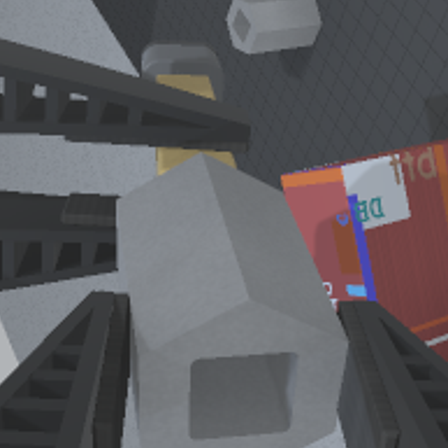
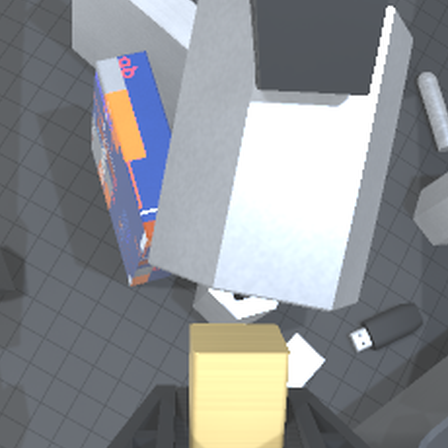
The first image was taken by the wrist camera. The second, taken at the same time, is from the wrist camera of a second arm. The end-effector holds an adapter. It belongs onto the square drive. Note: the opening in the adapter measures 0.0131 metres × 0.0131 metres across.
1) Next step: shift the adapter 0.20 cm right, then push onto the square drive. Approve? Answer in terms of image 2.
No. That move goes the wrong way. Swing the adapter's tail end 9° left and 7° toward the camera, pivoting on its leading end. Shift the adapter 0.20 cm left. Then slide it straight on.

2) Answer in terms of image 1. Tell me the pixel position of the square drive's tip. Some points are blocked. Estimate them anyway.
(198, 207)

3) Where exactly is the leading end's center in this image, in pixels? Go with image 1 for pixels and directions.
(198, 236)

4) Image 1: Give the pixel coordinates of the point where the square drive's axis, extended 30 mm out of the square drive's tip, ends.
(209, 282)

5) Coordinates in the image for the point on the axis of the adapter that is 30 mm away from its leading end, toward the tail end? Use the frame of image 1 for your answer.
(231, 357)

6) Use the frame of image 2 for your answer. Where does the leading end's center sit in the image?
(255, 283)

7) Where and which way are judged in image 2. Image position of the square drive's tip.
(237, 337)

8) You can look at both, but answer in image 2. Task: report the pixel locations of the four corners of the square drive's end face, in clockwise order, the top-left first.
(189, 323), (276, 324), (291, 353), (193, 353)

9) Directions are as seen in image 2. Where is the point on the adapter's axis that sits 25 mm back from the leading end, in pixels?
(292, 100)

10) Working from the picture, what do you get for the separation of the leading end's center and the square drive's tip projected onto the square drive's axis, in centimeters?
0.77 cm

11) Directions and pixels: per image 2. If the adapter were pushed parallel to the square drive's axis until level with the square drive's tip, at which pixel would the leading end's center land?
(252, 338)

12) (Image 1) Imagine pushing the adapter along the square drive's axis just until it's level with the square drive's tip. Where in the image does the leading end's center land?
(196, 219)
